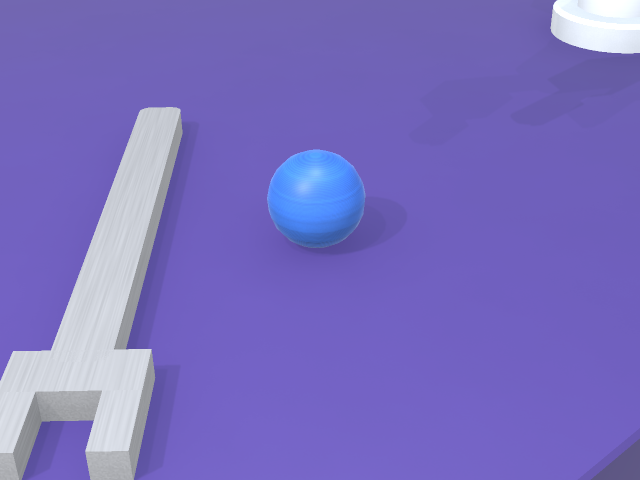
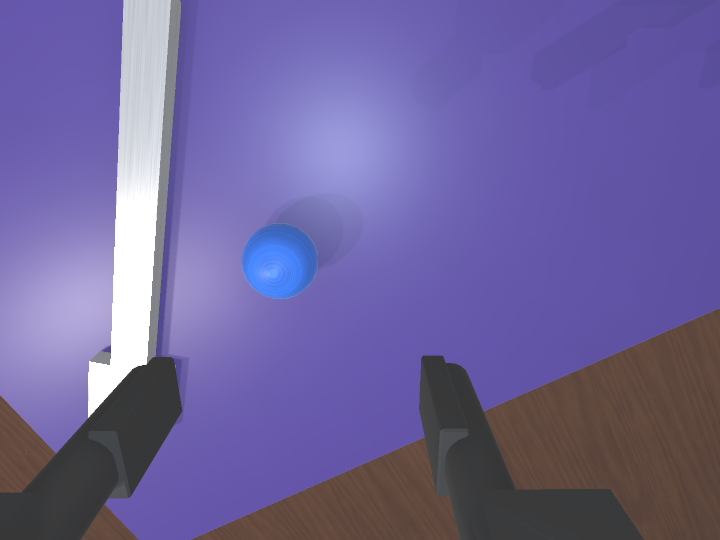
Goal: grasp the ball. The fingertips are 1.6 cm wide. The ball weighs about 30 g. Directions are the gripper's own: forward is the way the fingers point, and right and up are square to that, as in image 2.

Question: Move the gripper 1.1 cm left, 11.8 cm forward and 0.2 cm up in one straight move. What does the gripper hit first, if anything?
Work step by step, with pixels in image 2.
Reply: Path of the gripper's tip: (299, 383) to (307, 256)
Height above the table: 16.7 cm to 4.9 cm
Nothing is in the way.
Answer: Nothing

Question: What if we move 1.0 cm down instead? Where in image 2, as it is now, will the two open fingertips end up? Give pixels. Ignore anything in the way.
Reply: (183, 414) and (418, 413)

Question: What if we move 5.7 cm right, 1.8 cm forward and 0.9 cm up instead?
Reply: (376, 327) and (593, 326)

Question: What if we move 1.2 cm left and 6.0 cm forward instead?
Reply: (206, 301) and (372, 300)

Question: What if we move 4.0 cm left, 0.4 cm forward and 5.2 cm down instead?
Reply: (85, 513) and (293, 512)
